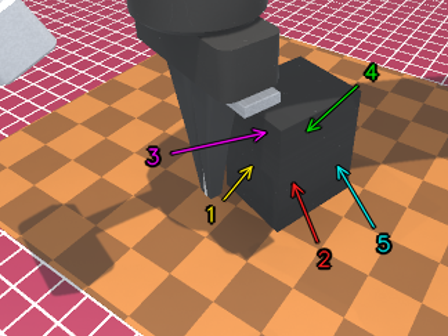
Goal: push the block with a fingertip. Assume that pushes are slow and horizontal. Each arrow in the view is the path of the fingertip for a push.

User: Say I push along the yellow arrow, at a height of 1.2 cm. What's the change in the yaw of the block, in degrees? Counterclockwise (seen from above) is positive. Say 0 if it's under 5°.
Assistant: -13
